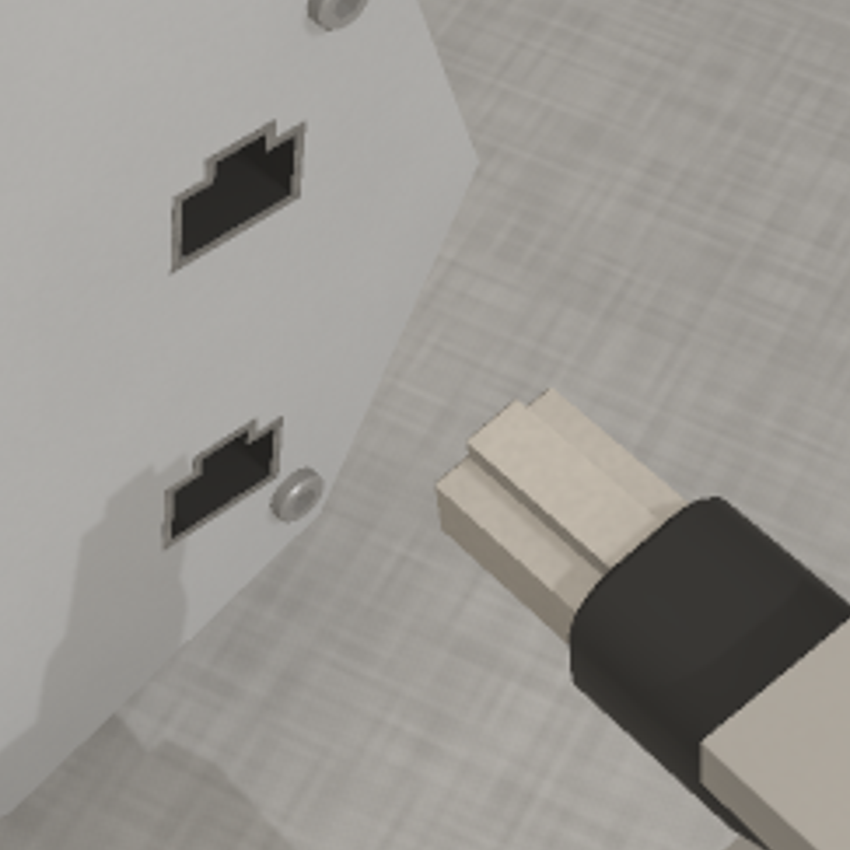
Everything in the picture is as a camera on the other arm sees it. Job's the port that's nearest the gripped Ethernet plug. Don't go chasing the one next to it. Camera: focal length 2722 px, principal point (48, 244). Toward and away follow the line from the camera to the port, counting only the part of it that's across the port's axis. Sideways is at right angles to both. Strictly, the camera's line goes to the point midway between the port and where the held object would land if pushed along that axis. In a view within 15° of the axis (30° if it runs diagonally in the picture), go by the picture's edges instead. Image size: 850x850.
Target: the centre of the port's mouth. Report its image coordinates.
(237, 197)

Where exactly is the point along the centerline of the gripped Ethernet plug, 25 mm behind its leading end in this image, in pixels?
(750, 681)

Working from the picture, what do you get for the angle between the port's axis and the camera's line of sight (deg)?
59°

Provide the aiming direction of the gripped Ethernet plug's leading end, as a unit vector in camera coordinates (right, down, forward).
[-0.61, -0.57, 0.54]

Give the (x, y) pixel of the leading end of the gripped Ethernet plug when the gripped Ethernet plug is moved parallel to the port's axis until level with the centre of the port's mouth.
(196, 195)

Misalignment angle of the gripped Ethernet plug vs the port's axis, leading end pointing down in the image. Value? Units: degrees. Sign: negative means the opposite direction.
0

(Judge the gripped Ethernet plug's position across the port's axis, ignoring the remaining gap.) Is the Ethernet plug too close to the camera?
Yes.

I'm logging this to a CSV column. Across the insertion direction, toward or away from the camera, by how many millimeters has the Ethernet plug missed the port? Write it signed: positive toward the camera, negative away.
5.1

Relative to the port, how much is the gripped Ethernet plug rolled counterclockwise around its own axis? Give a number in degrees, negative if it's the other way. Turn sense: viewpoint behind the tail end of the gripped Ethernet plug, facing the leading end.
13

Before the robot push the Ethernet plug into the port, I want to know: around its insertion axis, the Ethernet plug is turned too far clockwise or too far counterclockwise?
Too far counterclockwise

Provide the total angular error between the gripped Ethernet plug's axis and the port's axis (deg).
0°
